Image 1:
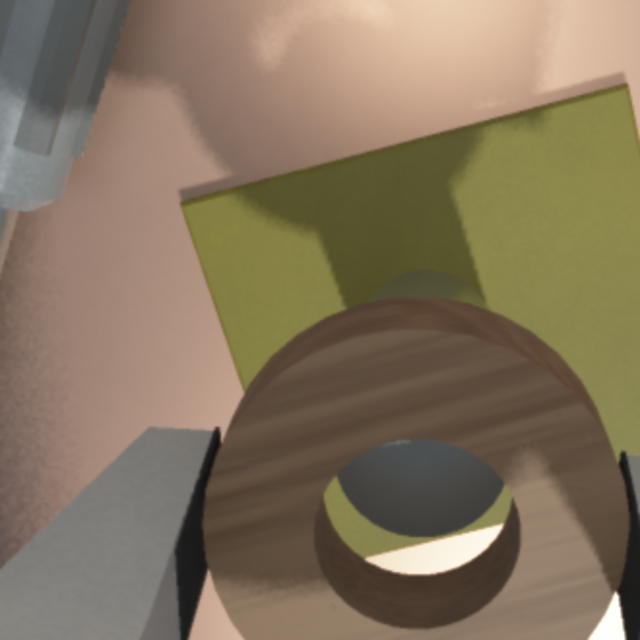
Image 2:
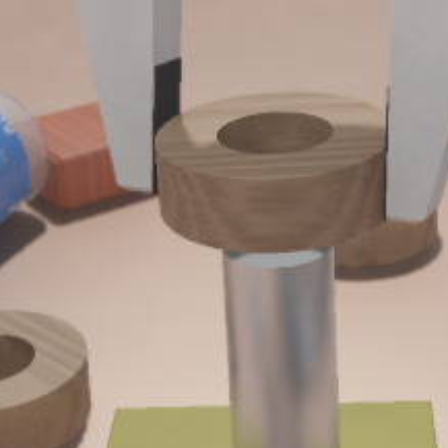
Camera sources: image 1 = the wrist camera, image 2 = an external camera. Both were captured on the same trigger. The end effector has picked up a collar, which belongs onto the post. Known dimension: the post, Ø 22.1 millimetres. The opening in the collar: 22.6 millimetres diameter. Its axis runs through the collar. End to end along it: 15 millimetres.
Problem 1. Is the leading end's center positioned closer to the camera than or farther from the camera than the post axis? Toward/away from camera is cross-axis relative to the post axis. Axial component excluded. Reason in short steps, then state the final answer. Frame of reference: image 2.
Image 2: leading end at (278, 201), post at (277, 242)
Image 1: leading end at (418, 488), post at (422, 456)
Let g be the gap along the axis, d the offset away from image 2's camera, and s the offset to the right in image 2
s ≈ 0.7 mm
In image 2 it looks 7.8 mm out along the axis: 0.9 g + 0.43 d = 7.8
In image 1 it looks 3.8 mm out along the axis: 0.34 g + 0.88 d + 0.32 s = 3.8
Solving: g = 8.2 mm, d = 0.9 mm
Final answer: farther
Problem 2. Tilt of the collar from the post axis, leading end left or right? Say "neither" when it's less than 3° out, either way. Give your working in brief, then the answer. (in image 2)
Leading end at (278, 201)
10 mm back along its center line: (276, 154)
If it were straight, that would be at (276, 154)
The difference has a component of 0.6 px left
At about 5.17 px/mm, that's 0.6 / 5.17 = 0.1 mm
Its tail end leans asin(0.1 / 10) = 1° that way, so its leading end points right
Final answer: neither
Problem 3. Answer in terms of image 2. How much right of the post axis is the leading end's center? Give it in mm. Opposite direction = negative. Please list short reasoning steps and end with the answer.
Leading end at (278, 201), post at (277, 242)
Gap along the axis ≈ 8.2 mm
Pushed straight on, it lands at (280, 240)
Its miss has a component of 3.4 px right
Scale that way ≈ 5.09 px/mm
Offset = 3.4 / 5.09 = 0.7 mm
Final answer: +0.7
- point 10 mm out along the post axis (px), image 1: (421, 485)
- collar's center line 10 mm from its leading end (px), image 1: (418, 521)
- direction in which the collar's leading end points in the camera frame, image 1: [-0.05, -0.40, 0.92]
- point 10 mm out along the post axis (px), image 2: (275, 195)
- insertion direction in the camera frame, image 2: [0.04, 0.96, 0.26]
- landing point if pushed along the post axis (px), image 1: (419, 464)
